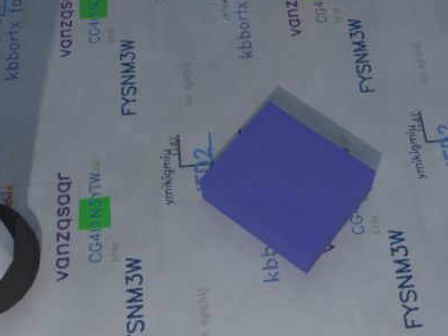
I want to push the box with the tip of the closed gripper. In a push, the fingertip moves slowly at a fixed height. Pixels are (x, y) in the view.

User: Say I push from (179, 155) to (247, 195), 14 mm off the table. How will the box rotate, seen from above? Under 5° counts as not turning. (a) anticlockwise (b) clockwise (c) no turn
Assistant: a
